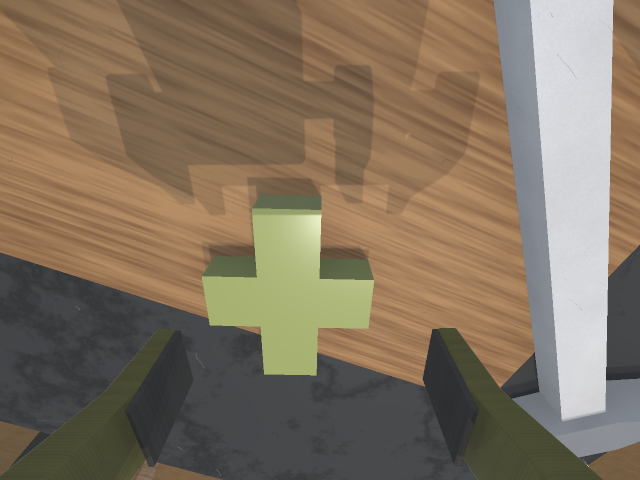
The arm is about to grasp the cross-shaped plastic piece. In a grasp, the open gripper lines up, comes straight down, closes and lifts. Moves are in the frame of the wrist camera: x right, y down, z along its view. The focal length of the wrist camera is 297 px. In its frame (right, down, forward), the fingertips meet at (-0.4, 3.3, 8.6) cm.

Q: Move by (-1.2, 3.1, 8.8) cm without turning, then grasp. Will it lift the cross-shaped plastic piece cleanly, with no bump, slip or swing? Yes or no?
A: Yes
